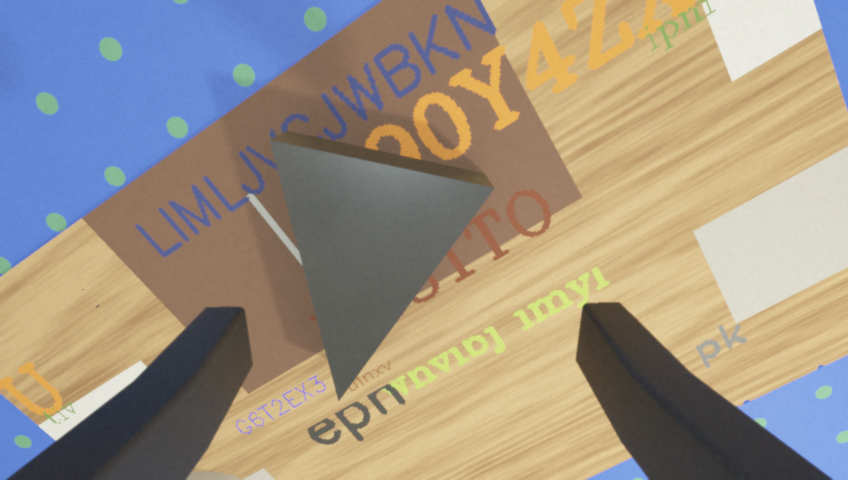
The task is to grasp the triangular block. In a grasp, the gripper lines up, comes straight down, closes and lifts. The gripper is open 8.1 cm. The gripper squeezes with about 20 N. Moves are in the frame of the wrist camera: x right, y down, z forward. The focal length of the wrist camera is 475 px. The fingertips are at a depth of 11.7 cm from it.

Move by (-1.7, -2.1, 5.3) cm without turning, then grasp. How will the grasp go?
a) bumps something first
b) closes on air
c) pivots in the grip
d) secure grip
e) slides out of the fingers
d

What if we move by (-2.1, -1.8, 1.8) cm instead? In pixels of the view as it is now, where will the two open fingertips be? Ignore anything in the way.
(198, 262) and (485, 259)

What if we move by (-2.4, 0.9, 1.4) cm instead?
(178, 361) and (475, 357)

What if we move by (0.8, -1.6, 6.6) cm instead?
(334, 261) and (544, 259)

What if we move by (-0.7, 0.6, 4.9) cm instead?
(280, 326) and (512, 323)

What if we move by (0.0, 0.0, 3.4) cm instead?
(288, 315) and (543, 312)

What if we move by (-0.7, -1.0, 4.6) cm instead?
(278, 281) and (514, 278)
